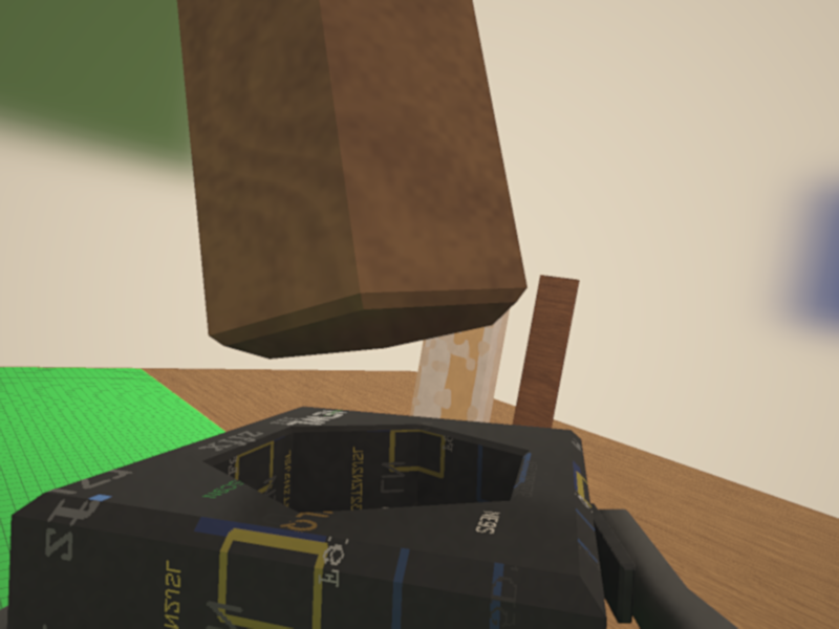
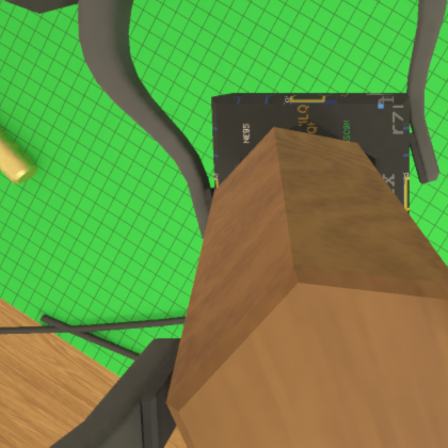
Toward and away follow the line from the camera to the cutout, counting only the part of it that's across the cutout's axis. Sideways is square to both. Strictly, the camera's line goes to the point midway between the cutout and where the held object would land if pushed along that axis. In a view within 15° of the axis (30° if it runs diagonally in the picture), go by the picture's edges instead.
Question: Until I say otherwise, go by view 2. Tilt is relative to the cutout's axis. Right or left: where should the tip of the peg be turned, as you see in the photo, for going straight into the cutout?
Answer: right

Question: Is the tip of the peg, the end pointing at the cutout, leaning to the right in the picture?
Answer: No

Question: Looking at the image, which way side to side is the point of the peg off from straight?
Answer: Left

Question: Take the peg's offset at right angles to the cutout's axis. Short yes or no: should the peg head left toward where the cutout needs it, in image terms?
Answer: No

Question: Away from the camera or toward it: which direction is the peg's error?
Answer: Toward the camera.

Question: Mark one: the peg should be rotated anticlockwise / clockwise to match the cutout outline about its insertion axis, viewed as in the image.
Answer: clockwise

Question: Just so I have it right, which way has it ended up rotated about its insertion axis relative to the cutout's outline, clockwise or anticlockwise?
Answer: Anticlockwise

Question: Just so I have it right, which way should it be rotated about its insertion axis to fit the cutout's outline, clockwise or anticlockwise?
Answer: Clockwise
